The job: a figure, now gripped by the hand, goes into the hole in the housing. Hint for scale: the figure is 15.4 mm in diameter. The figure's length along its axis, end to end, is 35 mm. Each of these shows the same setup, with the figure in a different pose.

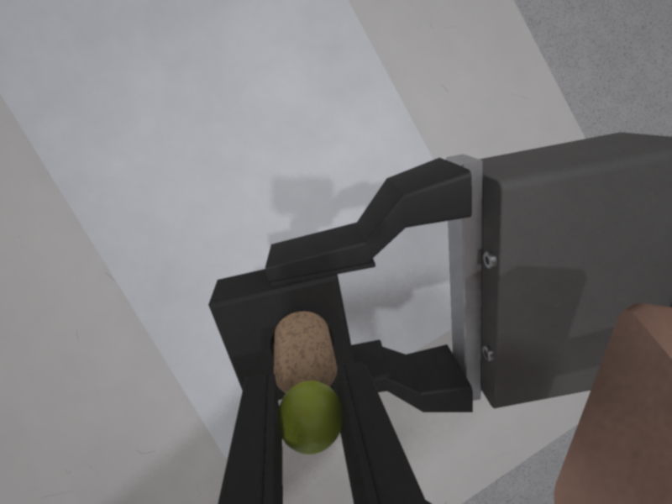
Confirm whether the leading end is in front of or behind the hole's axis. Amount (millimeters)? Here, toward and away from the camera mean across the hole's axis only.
in front, 6.2 mm

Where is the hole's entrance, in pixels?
(302, 344)

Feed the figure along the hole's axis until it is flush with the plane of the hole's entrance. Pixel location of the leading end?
(301, 327)

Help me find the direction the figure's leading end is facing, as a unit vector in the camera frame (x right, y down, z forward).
[-0.16, -0.39, 0.91]

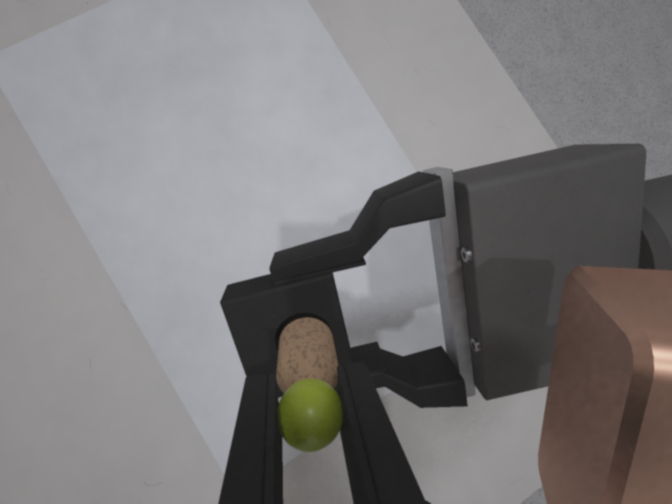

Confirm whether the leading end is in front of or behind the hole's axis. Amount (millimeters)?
in front, 7.2 mm

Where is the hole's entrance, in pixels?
(303, 339)

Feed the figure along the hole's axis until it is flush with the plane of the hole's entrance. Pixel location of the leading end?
(303, 319)

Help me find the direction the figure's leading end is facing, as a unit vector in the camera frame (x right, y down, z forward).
[-0.11, -0.28, 0.95]

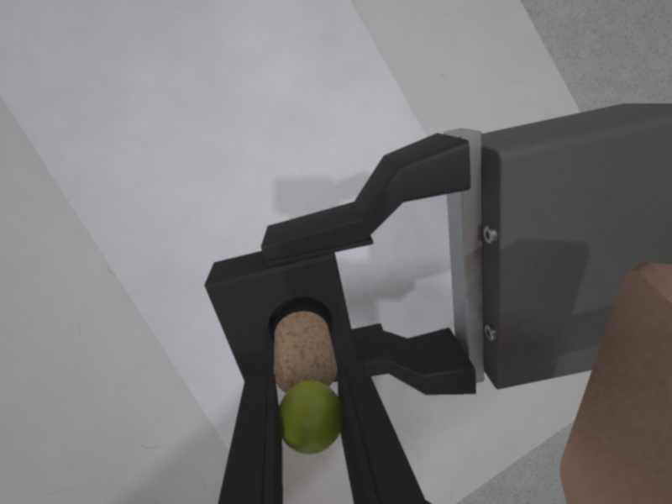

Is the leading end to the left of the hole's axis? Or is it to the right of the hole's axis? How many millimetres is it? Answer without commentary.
0.0 mm

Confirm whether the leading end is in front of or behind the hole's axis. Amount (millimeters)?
0.0 mm

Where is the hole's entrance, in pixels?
(301, 325)

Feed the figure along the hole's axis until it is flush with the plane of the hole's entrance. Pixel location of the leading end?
(301, 325)

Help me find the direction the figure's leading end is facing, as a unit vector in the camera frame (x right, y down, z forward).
[-0.16, -0.39, 0.91]

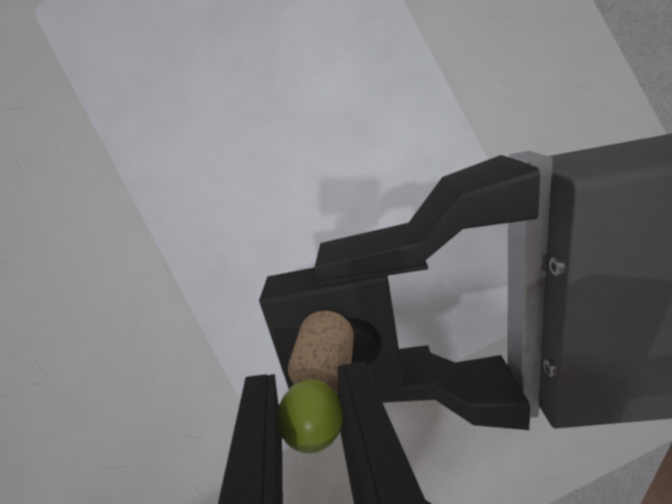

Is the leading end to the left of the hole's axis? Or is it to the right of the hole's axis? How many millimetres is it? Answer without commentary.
left, 6.3 mm

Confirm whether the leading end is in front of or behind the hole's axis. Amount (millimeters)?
in front, 5.7 mm

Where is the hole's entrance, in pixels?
(349, 345)

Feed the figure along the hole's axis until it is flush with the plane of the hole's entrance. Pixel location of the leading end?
(326, 330)

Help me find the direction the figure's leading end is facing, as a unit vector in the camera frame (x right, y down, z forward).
[0.10, -0.38, 0.92]

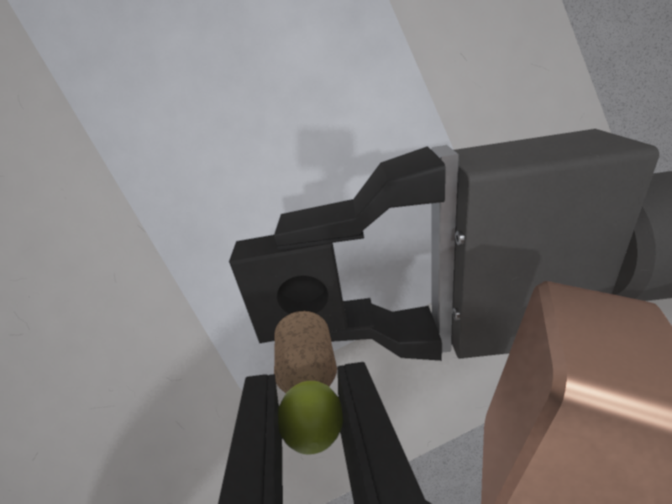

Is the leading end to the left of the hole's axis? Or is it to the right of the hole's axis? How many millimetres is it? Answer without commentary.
left, 0.3 mm

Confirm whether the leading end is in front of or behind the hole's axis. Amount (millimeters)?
in front, 9.2 mm

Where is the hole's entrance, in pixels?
(302, 296)

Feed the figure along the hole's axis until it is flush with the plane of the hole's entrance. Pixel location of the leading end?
(301, 276)

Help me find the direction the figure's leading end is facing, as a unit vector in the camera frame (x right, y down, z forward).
[-0.16, -0.39, 0.91]

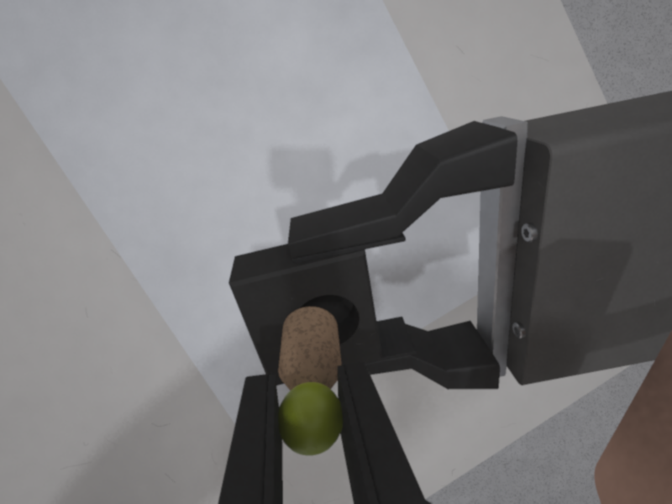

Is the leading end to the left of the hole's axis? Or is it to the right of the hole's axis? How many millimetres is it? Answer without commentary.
left, 4.9 mm

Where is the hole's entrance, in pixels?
(326, 322)

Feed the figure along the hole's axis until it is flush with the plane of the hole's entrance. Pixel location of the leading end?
(310, 325)

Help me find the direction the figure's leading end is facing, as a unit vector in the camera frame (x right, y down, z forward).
[-0.07, -0.46, 0.88]

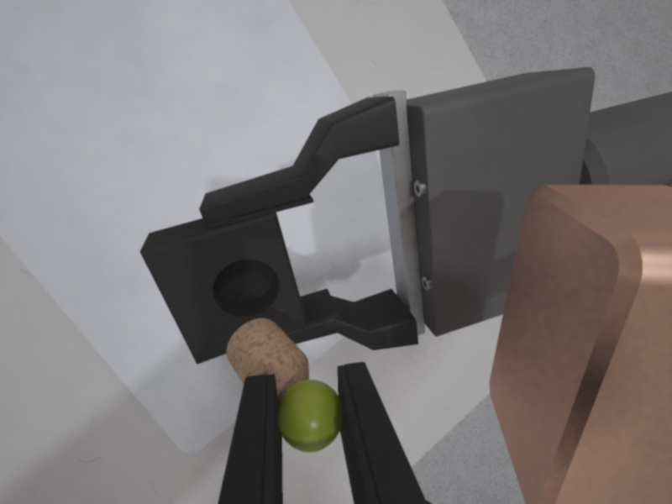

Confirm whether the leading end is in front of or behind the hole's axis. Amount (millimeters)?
behind, 9.3 mm

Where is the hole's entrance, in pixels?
(247, 289)

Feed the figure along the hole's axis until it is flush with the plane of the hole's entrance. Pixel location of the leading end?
(248, 315)

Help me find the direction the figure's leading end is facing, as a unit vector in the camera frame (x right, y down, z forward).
[-0.60, -0.33, 0.73]

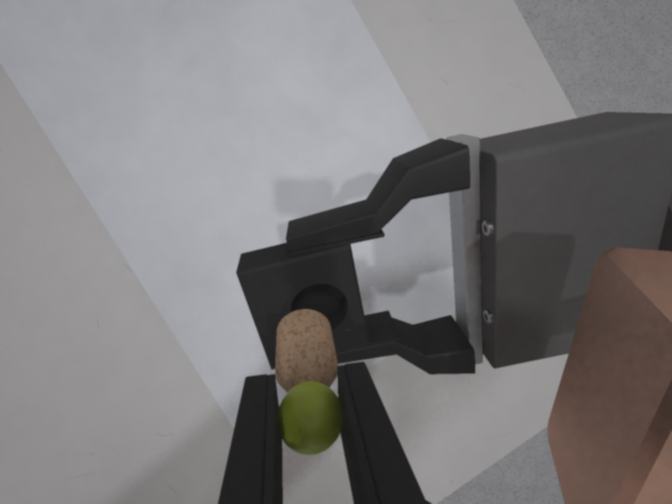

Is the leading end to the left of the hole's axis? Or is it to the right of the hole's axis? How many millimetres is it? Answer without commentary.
left, 5.8 mm

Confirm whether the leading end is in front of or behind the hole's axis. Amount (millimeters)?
in front, 3.9 mm

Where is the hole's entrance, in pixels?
(319, 309)

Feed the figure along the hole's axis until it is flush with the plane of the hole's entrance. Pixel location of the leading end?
(300, 302)

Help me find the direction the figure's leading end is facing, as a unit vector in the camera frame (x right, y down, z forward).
[-0.13, -0.42, 0.90]
